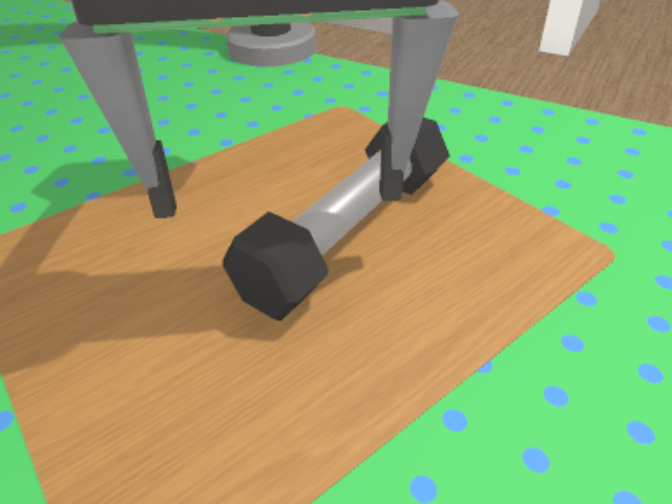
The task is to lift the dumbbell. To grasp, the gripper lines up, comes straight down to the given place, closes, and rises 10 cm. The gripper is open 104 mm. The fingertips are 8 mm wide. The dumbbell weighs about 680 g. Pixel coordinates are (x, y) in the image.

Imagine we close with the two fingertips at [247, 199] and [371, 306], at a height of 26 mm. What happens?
It slips out of the fingers as they lift.
